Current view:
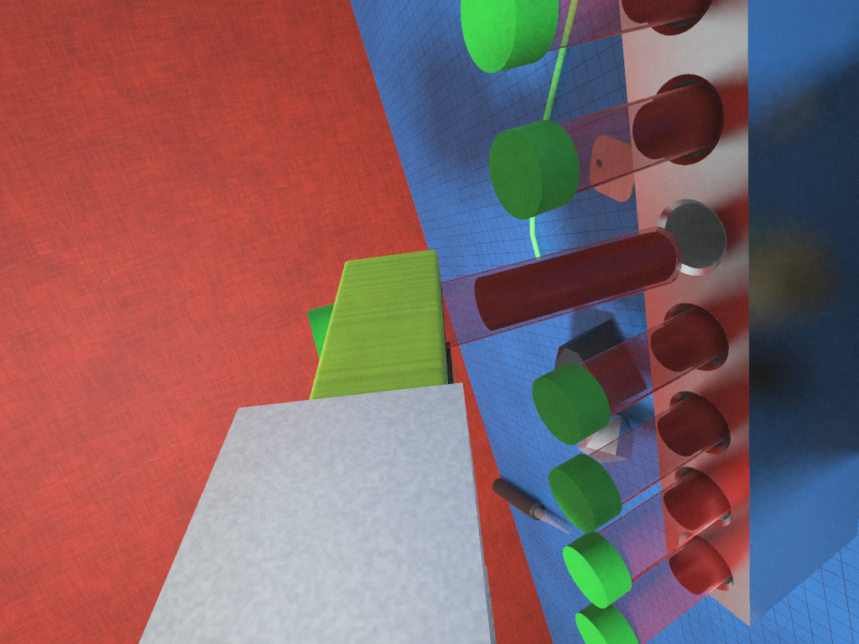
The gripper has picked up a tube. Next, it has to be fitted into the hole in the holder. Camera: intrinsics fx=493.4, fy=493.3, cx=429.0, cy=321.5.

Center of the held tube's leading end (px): (662, 255)
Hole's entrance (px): (689, 238)
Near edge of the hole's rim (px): (717, 225)
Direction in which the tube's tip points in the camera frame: [0.94, -0.26, 0.20]
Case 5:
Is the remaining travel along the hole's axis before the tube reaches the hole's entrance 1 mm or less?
No
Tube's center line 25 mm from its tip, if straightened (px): (591, 286)
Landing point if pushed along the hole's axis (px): (688, 243)
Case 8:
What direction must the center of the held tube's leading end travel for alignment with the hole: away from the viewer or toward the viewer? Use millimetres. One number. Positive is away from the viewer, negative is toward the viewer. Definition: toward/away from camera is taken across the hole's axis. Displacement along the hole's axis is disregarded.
-1
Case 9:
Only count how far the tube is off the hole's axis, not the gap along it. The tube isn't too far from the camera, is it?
Yes, it is.
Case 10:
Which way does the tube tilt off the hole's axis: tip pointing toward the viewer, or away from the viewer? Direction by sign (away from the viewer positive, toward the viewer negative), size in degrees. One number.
-7
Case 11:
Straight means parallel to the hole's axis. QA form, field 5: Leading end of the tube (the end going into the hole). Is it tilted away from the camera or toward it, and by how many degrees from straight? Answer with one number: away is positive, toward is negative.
-7°
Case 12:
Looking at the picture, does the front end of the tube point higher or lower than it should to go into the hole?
lower
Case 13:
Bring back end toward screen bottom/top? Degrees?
Toward screen bottom, 7°
